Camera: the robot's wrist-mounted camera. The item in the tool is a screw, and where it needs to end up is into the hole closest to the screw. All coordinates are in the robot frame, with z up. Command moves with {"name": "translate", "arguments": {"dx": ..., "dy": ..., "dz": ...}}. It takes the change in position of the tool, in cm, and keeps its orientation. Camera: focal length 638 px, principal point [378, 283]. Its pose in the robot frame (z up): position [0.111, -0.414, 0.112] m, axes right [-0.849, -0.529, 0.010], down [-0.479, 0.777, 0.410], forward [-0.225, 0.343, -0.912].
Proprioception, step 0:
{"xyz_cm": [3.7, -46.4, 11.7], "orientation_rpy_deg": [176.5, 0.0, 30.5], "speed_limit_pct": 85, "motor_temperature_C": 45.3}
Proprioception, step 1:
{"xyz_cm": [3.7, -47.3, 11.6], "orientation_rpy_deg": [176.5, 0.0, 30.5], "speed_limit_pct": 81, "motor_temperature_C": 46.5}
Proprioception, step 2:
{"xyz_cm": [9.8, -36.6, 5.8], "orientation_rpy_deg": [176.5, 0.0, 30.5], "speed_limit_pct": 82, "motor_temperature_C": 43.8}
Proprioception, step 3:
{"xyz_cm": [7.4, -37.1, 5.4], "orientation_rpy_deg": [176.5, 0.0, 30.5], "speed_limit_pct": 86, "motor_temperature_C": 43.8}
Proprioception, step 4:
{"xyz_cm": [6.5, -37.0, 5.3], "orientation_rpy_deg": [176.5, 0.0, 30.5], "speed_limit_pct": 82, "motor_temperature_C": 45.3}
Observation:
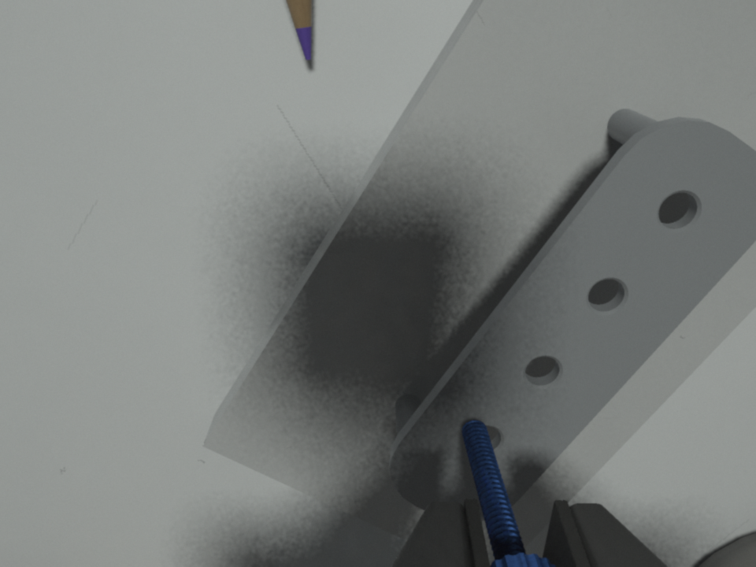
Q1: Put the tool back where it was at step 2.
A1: {"name": "translate", "arguments": {"dx": 3.3, "dy": 0.4, "dz": 0.5}}
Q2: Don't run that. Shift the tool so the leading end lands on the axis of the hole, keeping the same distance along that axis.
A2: {"name": "translate", "arguments": {"dx": -0.4, "dy": 0.2, "dz": 0.0}}
